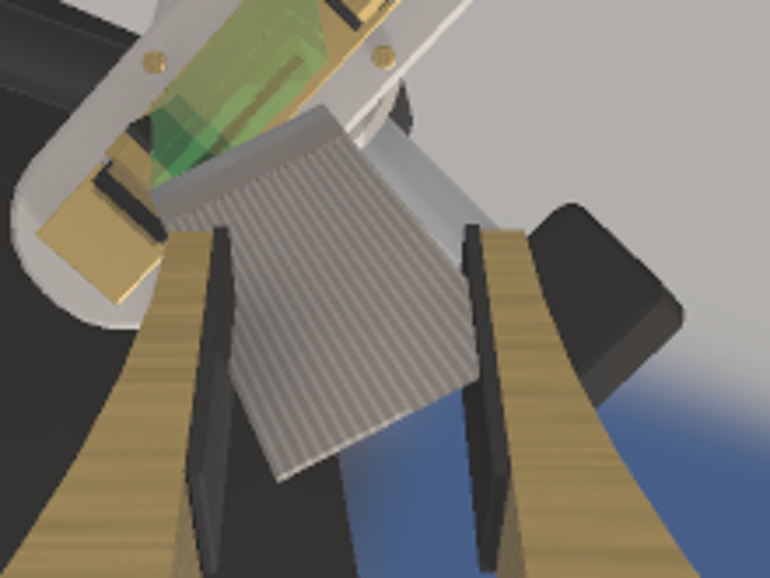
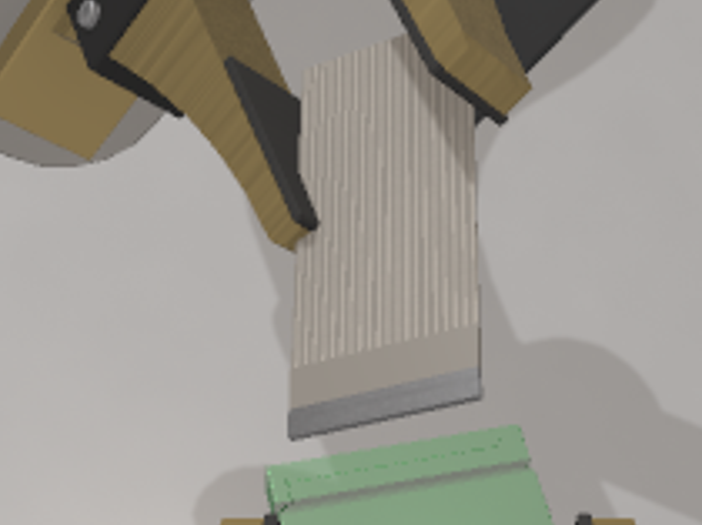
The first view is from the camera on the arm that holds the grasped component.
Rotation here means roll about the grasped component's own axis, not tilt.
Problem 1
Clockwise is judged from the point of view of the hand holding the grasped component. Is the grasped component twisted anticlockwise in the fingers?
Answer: yes

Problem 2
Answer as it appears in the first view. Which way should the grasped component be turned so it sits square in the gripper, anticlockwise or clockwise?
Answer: clockwise
